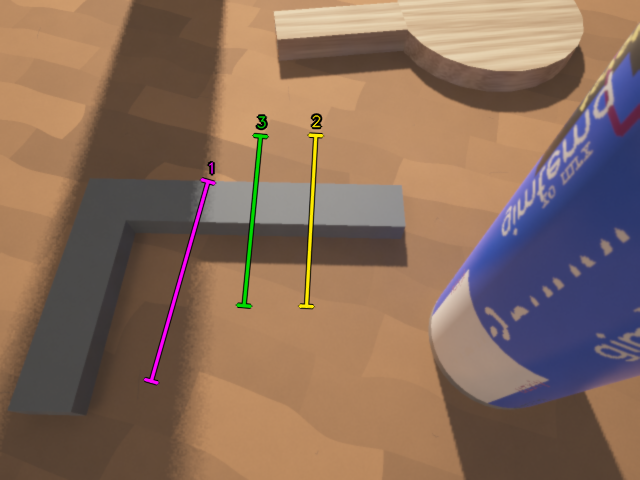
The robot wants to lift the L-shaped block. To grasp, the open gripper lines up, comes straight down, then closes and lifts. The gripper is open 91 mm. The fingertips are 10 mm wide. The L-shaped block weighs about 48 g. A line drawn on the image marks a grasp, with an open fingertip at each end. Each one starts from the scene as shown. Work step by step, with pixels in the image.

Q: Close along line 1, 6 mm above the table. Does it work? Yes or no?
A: Open fingertips: (151, 381) and (208, 181)
Way in: clear.
The fingers overlap it by 5 mm from their tips.
Width at the pads: 21 mm
Once gripped, the pads press on it head-on.
Weight: about 48 g
Center of mass: (192, 240), 18 mm horizontally from the middle of where it's gripped
The pads can hold that.
Answer: Yes

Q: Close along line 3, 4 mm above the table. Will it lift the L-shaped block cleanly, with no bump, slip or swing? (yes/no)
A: Open fingertips: (244, 305) and (260, 136)
Way in: clear.
The fingers overlap it by 7 mm from their tips.
Width at the pads: 21 mm
Once gripped, the pads press on it head-on.
Weight: about 48 g
Center of mass: (192, 240), 31 mm horizontally from the middle of where it's gripped
The pads can hold that.
Answer: yes
